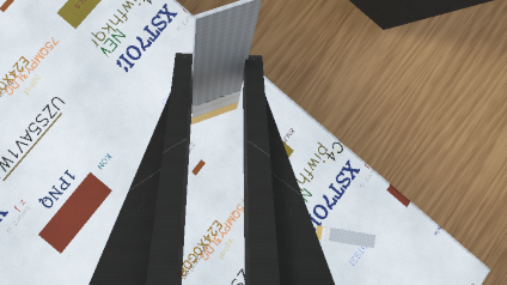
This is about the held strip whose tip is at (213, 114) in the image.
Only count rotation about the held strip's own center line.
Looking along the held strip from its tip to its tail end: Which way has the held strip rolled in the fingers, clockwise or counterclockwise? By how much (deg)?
22.4 deg clockwise

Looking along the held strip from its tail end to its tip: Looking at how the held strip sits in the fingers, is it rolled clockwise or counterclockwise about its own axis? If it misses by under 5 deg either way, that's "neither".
counterclockwise
